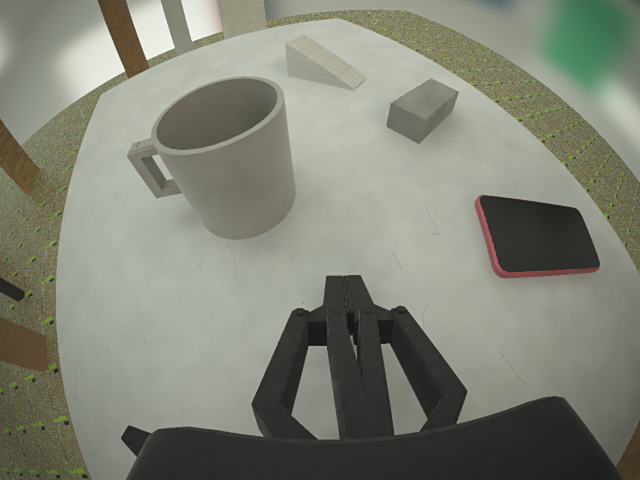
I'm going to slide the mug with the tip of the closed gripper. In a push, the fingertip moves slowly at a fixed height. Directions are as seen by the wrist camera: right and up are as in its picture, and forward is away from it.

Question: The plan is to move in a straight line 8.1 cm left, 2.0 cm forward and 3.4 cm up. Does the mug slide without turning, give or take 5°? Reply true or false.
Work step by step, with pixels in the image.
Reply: The push goes from (343, 285) to (221, 229).
In the image, it goes mostly left.
The center of mass is at (225, 165). Projected to the push's height, it's at (235, 190).
The push's line passes below the center of mass.
Pushing left, below the center of mass, turns it clockwise.
Answer: false
